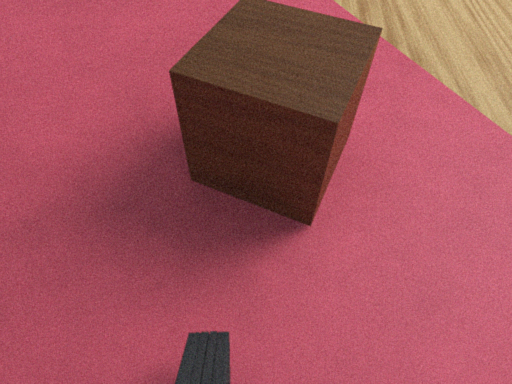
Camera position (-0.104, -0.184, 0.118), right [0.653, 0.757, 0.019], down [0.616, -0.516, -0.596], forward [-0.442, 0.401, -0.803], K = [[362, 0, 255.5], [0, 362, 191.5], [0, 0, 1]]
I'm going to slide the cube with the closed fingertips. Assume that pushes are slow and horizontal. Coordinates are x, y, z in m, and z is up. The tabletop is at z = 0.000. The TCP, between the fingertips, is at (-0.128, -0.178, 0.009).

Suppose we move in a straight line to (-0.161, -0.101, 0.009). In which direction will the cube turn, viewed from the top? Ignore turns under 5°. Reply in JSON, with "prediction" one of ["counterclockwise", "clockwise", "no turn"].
{"prediction": "counterclockwise"}
